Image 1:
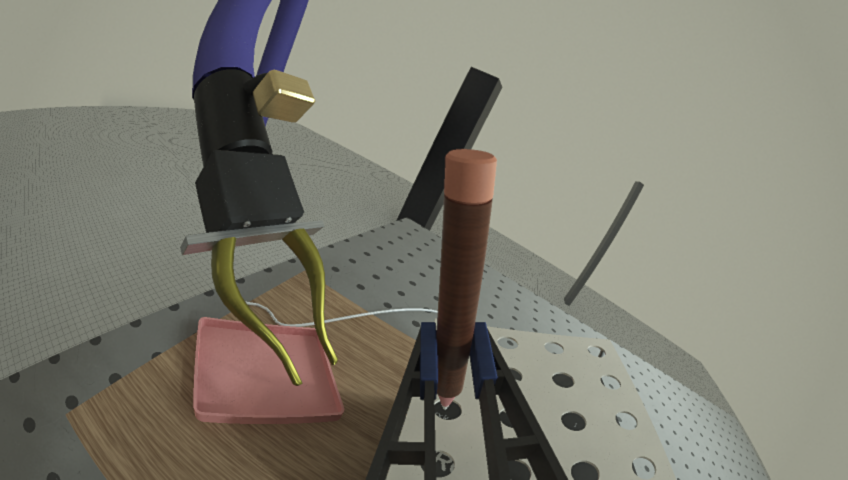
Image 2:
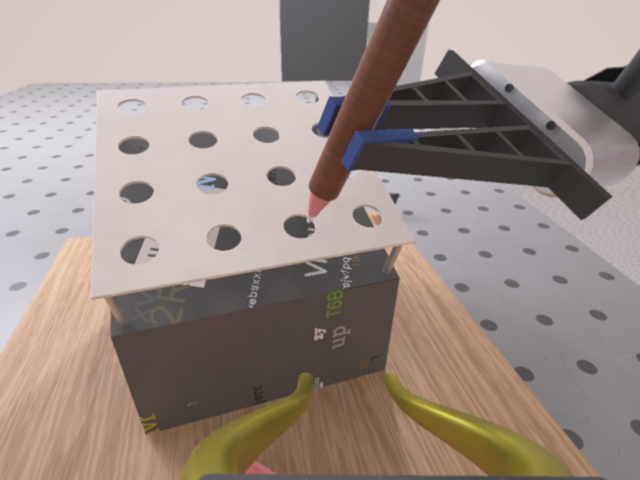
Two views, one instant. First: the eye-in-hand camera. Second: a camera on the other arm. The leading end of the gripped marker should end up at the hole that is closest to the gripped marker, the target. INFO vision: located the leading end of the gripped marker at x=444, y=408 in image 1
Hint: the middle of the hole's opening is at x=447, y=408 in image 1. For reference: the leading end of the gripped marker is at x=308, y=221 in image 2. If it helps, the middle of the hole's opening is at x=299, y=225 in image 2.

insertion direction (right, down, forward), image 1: [-0.09, 0.95, 0.31]

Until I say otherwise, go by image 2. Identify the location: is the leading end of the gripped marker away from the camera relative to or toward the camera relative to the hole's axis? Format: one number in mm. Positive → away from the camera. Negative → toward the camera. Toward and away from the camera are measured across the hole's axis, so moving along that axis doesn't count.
-0.1
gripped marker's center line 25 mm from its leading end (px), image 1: x=448, y=385
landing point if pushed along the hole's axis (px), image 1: x=443, y=413
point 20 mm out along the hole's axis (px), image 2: x=303, y=199
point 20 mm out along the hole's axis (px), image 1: x=452, y=386
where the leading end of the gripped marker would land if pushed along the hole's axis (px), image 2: x=307, y=227

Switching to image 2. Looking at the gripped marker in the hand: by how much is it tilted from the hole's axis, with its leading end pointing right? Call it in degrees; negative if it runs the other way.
-11

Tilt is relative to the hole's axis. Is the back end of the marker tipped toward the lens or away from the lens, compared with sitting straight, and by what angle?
Away from the lens, 2°

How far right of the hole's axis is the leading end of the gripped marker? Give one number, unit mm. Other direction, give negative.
+4.3

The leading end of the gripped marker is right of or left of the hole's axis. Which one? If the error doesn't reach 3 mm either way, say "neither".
right
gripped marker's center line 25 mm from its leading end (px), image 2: x=324, y=188
